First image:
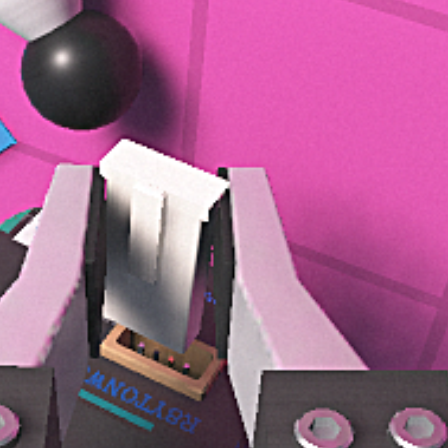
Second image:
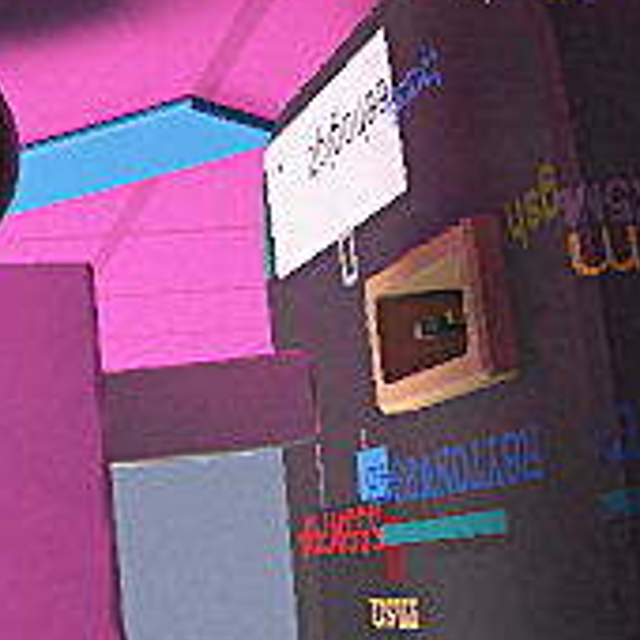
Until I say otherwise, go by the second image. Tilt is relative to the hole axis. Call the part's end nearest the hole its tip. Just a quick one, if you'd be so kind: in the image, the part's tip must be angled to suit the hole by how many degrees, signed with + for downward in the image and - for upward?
+2°
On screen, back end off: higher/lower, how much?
Lower, 2°
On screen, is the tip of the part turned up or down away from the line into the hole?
up
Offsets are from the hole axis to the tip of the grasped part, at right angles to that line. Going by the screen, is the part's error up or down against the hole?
The error is down on the screen.
